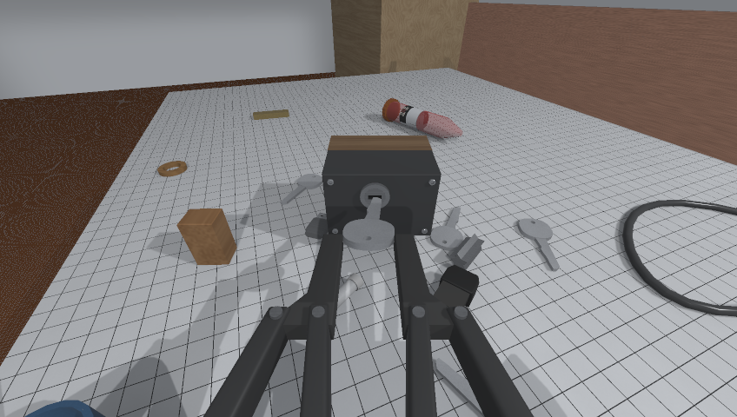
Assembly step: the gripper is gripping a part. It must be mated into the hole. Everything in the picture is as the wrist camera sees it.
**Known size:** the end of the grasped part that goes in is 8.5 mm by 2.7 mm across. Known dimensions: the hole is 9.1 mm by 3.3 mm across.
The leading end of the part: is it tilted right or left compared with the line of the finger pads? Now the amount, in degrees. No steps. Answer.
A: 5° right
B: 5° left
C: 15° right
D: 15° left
A
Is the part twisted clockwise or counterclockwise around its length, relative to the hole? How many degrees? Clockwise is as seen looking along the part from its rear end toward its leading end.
0°
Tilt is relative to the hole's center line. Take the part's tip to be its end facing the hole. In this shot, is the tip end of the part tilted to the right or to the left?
It's tilted to the right.
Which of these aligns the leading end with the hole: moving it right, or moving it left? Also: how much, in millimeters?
left, 0.2 mm
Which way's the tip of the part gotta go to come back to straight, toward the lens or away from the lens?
Toward
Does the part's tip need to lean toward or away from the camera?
It needs to lean toward the camera.
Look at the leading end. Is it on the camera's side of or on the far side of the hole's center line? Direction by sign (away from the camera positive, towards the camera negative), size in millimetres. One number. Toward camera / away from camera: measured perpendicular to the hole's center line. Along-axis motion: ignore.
-3.4
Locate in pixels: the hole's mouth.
(374, 197)
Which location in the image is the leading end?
(375, 199)
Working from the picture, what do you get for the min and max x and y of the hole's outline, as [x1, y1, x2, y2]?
[368, 195, 381, 199]
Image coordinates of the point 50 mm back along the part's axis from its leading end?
(368, 236)
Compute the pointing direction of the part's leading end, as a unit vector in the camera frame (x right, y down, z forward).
[0.09, -0.41, 0.91]
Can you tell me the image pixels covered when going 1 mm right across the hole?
1.5
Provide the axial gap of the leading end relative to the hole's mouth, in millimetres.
6.8 mm
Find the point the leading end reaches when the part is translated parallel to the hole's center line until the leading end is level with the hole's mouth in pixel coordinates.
(375, 193)
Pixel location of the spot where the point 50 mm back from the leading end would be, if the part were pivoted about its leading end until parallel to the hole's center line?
(377, 254)
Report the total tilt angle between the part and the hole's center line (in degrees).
14°
